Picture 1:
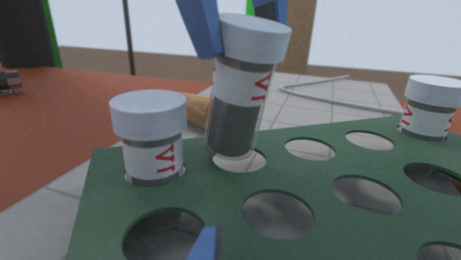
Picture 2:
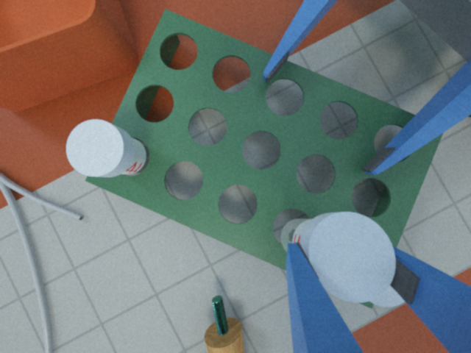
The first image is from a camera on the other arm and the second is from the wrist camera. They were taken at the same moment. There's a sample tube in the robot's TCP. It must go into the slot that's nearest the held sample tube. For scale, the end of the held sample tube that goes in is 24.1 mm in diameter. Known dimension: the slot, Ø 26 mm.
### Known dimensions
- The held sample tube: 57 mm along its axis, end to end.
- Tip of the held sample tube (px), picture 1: (228, 146)
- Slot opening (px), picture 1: (239, 157)
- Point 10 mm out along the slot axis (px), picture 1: (240, 138)
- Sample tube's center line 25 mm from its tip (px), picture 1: (237, 99)
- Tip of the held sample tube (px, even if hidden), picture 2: (299, 238)
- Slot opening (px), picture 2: (292, 228)
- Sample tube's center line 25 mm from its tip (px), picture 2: (315, 243)
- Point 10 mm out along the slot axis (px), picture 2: (297, 232)
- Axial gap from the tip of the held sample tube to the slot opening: 4.9 mm
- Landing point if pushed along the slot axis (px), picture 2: (297, 235)
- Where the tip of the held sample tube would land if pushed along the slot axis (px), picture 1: (228, 155)
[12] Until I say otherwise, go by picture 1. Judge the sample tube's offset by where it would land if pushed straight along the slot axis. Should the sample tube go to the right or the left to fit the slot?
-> It should go to the right.
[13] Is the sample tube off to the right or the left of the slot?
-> It's off to the left.
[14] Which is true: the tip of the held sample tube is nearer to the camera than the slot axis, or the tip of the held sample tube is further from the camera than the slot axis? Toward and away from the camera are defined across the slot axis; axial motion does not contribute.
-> Further
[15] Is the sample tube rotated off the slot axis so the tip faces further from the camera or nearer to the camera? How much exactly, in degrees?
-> 7° further
